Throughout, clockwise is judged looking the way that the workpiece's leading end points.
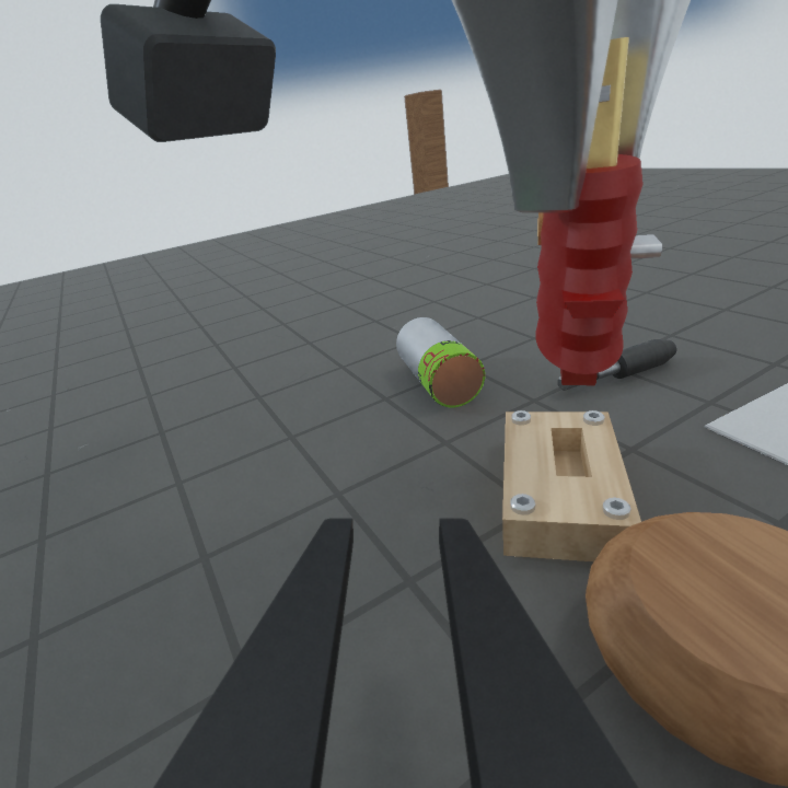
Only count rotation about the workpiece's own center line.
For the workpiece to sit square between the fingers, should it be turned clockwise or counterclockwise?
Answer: clockwise
